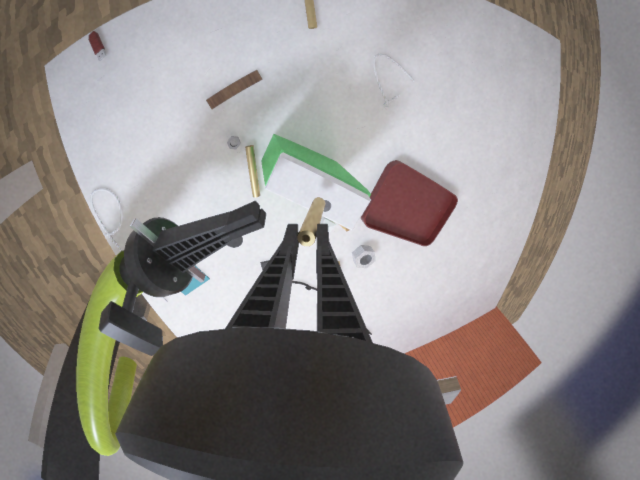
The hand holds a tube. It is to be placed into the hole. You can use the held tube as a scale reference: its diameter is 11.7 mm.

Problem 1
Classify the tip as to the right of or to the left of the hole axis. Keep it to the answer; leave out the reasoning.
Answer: Left
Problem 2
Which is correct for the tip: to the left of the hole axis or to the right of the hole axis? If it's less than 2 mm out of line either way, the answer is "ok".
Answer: Left
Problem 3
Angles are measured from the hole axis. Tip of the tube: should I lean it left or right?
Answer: Left.
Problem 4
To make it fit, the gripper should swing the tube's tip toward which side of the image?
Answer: Left
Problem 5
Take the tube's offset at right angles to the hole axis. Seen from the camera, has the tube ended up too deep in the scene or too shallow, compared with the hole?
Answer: Too shallow
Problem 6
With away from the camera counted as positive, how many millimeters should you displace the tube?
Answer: 8.2 mm
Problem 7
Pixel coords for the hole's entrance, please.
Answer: (325, 205)
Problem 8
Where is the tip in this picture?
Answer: (318, 203)
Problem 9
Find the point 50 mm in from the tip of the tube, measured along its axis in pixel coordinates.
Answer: (311, 224)
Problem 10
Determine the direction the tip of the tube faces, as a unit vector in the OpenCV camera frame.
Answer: [0.10, -0.43, 0.90]
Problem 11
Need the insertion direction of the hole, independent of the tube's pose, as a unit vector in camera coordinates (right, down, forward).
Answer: [0.00, -0.45, 0.89]
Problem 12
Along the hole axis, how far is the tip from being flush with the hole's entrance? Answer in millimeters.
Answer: Hard to tell from this far: probably 0 to 21 mm. A closer look would settle it.
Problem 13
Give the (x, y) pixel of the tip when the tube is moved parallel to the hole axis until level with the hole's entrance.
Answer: (318, 197)
